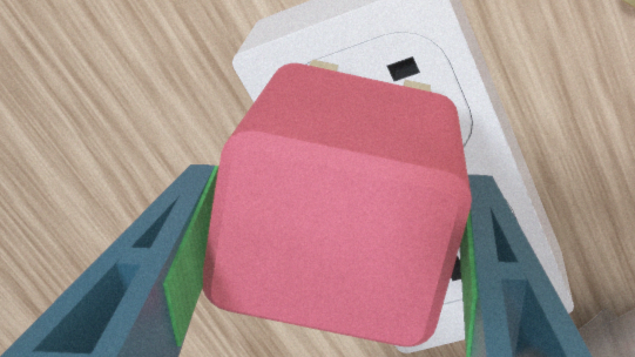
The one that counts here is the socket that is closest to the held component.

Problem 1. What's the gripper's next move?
Tilt the held component's rear end 10 degrees away from the viewer, pivoting on its tip. Turn it 35 degrees anticlockwise, as seen from its rear end. Move the held component 4 mm to the right and 6 mm away from the viewer. Then guide it straight in.
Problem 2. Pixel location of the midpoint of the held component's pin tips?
(362, 116)
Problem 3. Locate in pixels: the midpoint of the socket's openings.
(378, 113)
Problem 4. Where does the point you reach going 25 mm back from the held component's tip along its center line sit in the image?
(352, 160)
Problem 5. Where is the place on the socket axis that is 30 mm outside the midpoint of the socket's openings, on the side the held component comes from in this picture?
(366, 182)
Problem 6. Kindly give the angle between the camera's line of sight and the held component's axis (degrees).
22
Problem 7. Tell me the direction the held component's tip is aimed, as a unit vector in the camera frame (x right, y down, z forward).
[0.03, -0.29, 0.96]
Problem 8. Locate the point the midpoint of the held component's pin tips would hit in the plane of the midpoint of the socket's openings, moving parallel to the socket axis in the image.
(367, 90)
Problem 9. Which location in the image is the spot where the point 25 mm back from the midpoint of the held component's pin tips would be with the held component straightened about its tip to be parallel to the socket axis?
(348, 178)
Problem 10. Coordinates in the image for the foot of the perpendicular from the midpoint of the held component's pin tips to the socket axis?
(373, 139)
